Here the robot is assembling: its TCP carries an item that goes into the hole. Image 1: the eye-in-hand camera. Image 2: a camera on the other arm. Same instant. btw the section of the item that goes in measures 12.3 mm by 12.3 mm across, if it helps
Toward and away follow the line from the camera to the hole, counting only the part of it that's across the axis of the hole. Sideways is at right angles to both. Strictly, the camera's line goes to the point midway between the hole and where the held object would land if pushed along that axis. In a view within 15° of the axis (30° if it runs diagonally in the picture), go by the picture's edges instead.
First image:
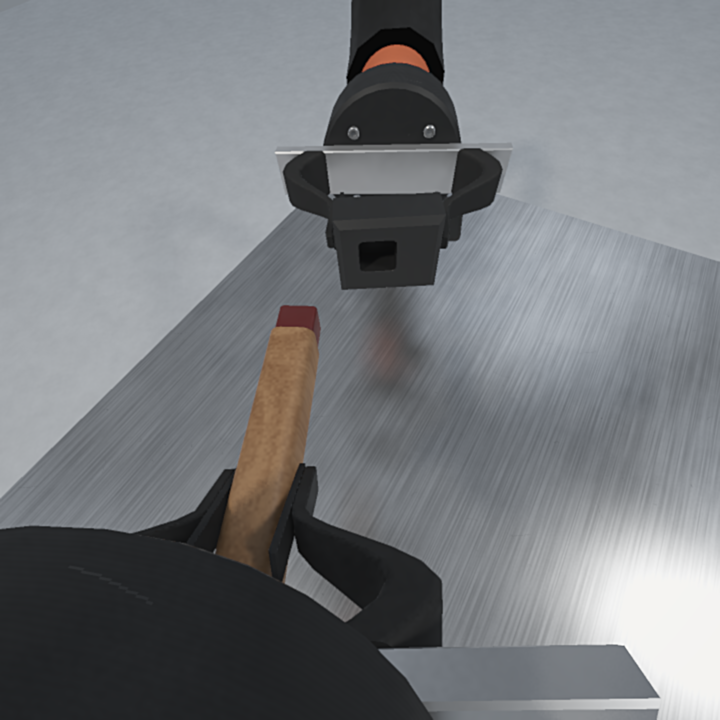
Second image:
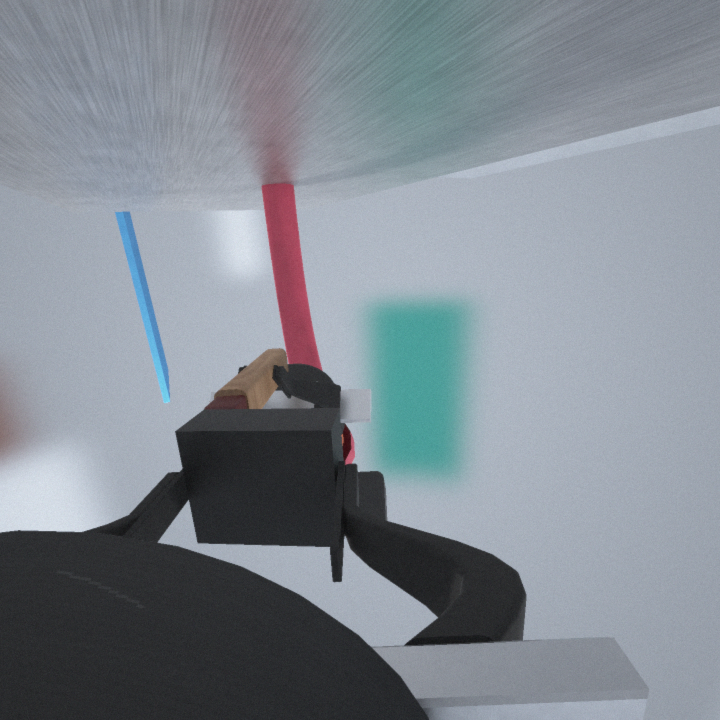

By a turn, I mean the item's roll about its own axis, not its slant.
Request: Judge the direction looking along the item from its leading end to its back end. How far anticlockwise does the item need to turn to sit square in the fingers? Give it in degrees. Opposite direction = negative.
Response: -1
